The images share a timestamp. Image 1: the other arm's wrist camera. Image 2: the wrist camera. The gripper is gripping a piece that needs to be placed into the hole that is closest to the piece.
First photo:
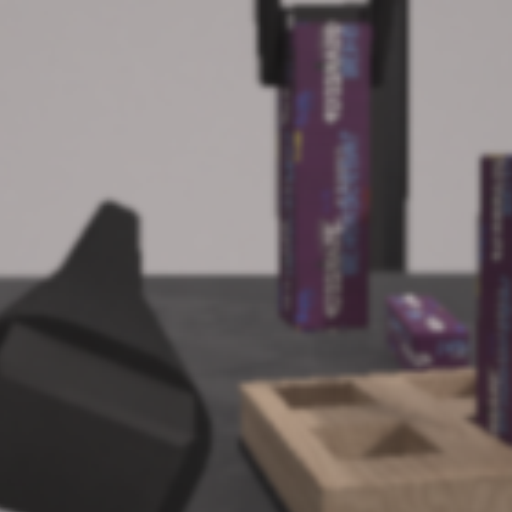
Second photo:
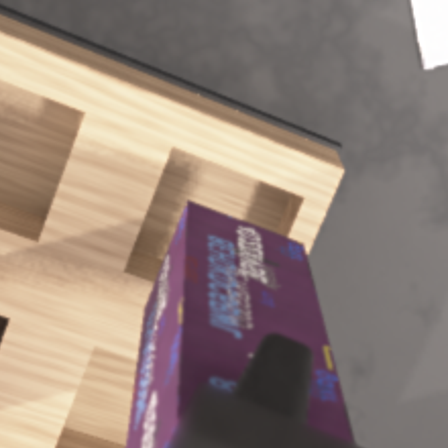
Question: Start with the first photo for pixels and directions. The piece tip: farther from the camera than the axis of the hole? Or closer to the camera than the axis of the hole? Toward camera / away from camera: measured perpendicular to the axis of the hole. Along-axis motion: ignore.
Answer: Farther

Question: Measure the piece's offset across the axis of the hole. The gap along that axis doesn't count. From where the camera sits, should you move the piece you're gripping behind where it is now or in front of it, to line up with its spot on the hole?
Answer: In front

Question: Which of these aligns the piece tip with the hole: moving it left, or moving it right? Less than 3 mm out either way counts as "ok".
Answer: ok

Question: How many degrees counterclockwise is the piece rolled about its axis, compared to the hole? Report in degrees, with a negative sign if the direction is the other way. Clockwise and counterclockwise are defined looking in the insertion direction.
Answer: 0

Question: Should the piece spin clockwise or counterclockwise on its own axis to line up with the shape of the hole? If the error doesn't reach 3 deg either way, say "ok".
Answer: ok

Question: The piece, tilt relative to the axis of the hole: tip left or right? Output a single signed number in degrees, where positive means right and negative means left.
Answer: 0

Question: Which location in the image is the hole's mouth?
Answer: [323, 394]

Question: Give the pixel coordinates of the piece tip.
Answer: [322, 324]

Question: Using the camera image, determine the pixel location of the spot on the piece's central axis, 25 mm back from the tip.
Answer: [321, 242]

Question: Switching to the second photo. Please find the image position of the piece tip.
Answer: [224, 274]

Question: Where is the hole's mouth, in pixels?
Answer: [214, 234]

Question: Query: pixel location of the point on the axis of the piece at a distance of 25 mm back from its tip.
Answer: [226, 325]

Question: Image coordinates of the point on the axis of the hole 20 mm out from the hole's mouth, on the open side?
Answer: [215, 267]

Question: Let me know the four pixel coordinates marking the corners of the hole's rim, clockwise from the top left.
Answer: [172, 146], [304, 197], [253, 317], [123, 272]

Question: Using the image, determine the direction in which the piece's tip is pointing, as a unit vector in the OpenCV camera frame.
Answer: [-0.19, -0.36, 0.91]

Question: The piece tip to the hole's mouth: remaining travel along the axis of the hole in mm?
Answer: 21.3 mm

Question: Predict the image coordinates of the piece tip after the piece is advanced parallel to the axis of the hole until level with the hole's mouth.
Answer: [222, 238]

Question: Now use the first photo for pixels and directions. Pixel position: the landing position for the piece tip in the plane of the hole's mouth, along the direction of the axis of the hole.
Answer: [322, 393]

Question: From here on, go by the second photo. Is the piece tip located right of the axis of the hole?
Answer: Yes

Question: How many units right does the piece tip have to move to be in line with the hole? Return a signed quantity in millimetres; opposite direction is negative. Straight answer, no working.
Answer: -1.5
